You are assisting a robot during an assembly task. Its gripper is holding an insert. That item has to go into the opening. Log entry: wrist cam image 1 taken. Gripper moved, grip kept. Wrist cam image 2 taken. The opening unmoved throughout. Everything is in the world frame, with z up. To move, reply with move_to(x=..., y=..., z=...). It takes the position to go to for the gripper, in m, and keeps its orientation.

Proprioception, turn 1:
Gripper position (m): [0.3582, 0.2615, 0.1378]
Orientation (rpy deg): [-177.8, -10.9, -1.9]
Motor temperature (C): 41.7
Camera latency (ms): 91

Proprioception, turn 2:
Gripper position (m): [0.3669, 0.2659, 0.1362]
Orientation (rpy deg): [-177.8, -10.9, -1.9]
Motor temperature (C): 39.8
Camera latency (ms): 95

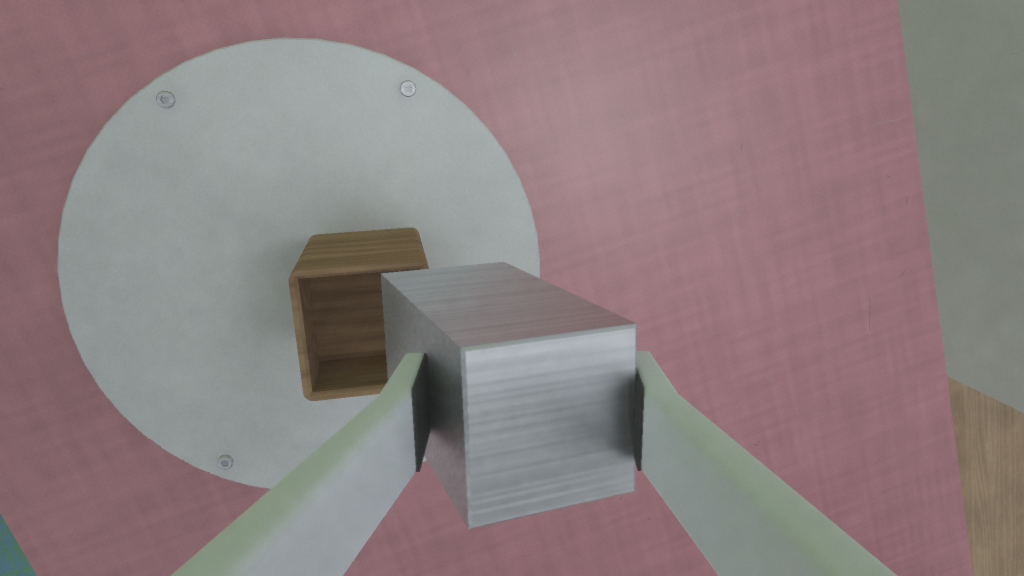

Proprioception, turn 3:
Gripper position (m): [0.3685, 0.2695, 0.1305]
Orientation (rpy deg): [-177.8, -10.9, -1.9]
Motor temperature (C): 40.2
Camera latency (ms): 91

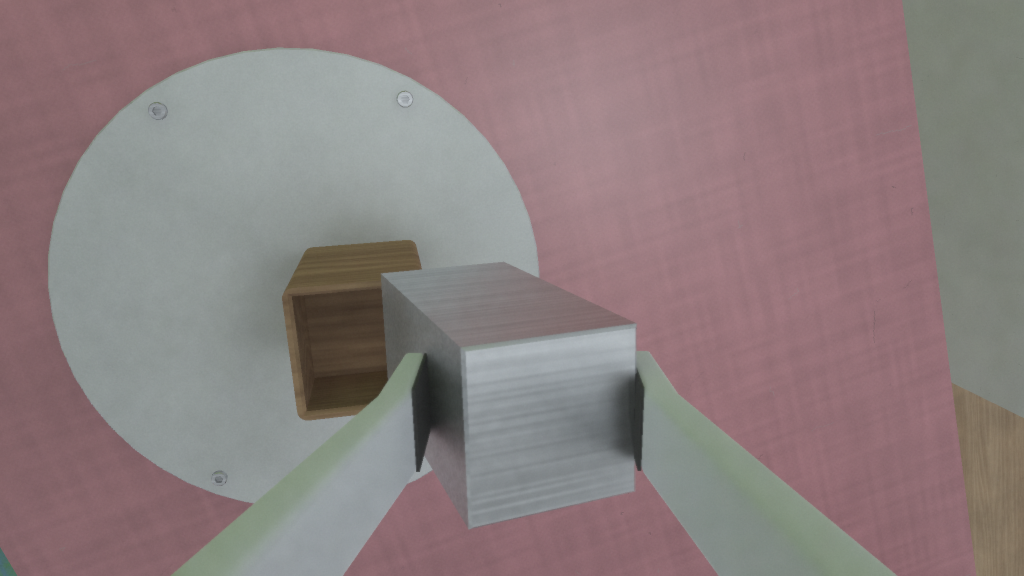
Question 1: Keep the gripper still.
move_to(x=0.3685, y=0.2695, z=0.1305)
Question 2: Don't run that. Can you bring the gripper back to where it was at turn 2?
move_to(x=0.3669, y=0.2659, z=0.1362)
